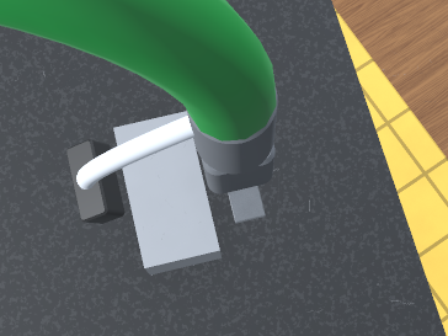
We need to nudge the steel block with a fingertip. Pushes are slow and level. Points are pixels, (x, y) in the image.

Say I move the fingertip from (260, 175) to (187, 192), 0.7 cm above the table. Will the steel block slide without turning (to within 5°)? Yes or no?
Yes
